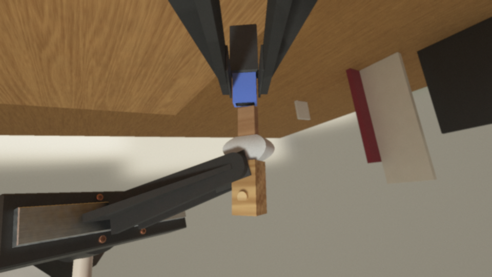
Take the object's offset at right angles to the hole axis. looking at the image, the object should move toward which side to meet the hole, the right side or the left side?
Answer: the left side

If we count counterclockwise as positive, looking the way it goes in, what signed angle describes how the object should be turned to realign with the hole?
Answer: -23°
